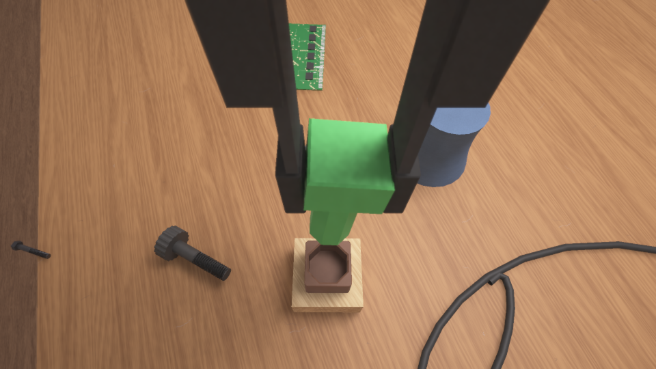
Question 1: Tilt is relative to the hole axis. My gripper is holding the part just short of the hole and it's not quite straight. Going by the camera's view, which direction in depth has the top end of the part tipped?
Away from the camera

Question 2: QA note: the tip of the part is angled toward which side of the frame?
Left

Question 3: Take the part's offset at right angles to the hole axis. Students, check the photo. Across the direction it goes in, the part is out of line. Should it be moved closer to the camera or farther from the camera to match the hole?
Closer

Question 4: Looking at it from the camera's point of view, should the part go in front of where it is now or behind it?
front
